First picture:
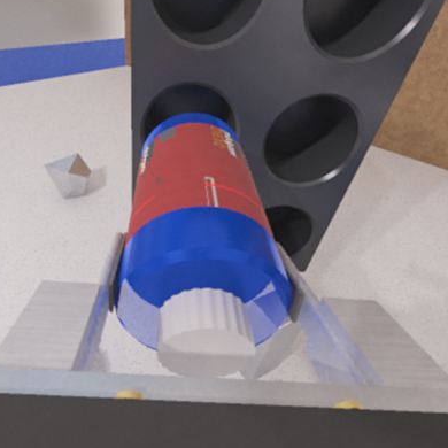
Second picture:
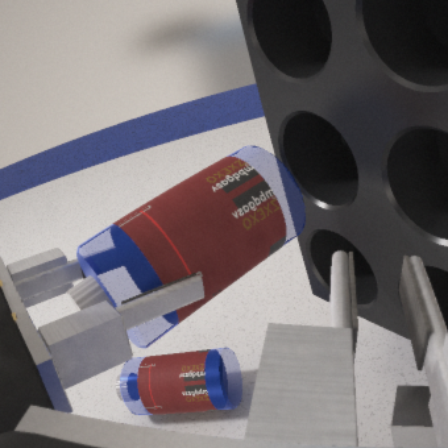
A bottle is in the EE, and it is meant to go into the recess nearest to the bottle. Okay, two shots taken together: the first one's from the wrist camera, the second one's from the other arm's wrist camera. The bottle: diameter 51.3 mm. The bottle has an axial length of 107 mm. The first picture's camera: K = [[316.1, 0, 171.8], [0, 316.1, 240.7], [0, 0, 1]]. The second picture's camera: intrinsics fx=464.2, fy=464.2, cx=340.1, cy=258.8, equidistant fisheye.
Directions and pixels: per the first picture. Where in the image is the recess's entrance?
(189, 135)
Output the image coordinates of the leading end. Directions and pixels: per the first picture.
(191, 162)
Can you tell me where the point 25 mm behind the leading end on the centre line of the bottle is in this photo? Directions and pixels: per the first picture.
(193, 187)
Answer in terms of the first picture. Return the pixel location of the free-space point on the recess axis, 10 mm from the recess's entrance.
(190, 142)
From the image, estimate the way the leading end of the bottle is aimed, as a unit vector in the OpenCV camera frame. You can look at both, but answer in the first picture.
[0.01, -0.66, 0.75]
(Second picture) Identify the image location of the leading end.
(271, 191)
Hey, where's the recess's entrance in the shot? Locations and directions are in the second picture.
(316, 162)
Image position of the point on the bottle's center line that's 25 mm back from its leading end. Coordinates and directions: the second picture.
(232, 215)
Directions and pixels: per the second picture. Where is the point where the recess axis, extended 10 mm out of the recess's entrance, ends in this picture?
(302, 170)
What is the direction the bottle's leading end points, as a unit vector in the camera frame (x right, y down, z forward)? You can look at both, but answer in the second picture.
[0.65, -0.53, 0.54]
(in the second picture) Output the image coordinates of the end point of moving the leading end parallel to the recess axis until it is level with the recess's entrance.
(316, 163)
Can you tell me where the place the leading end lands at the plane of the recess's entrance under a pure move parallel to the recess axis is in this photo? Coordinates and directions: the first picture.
(189, 136)
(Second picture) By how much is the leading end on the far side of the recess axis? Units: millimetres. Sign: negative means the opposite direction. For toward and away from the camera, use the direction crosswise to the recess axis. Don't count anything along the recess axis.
0.3
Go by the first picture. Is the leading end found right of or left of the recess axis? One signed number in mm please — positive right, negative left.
-0.1
